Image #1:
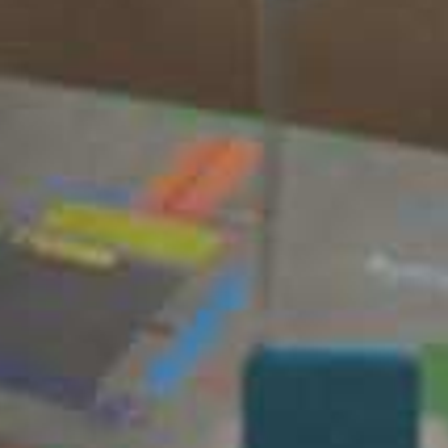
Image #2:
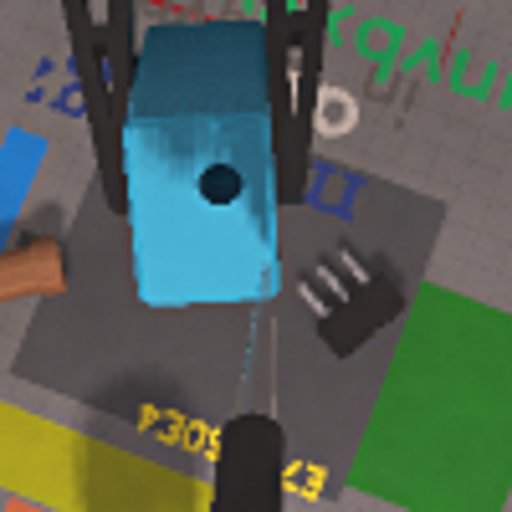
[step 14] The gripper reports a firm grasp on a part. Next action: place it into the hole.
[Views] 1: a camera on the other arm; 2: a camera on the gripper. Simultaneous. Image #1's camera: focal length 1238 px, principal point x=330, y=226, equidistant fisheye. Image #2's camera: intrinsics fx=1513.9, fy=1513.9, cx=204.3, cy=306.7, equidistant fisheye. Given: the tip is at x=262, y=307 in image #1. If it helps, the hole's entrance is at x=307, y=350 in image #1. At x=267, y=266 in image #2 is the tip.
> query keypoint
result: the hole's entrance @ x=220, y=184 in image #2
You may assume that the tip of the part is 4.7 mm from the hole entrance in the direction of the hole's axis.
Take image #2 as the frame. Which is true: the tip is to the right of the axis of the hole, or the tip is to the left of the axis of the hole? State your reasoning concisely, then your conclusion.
Tip at x=267, y=266, hole at x=220, y=184
Gap along the axis ≈ 4.7 mm
Pushed straight in, it lands at x=266, y=250
Its miss has a component of 47.5 px to the right
Scale that way ≈ 7.5 px/mm
Offset = 47.5 / 7.5 = 6.3 mm
Answer: right

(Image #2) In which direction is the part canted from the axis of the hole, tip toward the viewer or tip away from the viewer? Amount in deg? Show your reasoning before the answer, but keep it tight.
If it were straight, the part would be seen about 26° from end-on
It's seen about 28° from end-on
Its tail end leans 28 - 26 = 2° away from the viewer, so its tip points toward the viewer
Answer: toward, 2 degrees

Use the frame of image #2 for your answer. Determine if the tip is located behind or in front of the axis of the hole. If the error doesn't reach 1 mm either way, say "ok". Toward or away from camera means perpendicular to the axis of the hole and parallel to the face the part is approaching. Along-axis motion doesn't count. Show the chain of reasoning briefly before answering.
Image #2: tip at x=267, y=266, hole at x=220, y=184
Image #1: tip at x=262, y=307, hole at x=307, y=350
Let g be the gap along the axis, d the offset away from image #2's camera, and s the offset to the right in image #2
s ≈ 6.3 mm
In image #2 it looks 10.4 mm out along the axis: 0.39 g + 0.92 d - 0.04 s = 10.4
In image #1 it looks 5.3 mm out along the axis: 1.0 g + 0.05 d = 5.3
Solving: g = 4.8 mm, d = 9.5 mm
Answer: behind

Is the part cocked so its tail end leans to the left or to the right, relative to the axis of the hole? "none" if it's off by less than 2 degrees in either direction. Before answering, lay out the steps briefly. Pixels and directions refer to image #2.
Tip at x=267, y=266
50 mm back along its center line: x=248, y=491
If it were straight, that would be at x=270, y=481
The difference has a component of 22.3 px to the left
At about 9.67 px/mm, that's 22.3 / 9.67 = 2.3 mm
Its tail end leans asin(2.3 / 50) = 3° that way, so its tip points to the right
Answer: left
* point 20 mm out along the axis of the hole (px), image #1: x=307, y=175
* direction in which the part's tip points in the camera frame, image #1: [-0.05, 1.00, -0.07]
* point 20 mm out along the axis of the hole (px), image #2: x=216, y=250
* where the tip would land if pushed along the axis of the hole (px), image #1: x=262, y=345

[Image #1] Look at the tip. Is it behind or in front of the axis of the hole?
behind

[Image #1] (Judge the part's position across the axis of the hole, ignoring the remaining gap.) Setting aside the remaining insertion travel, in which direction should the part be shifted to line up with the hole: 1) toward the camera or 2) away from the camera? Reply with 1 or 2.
1
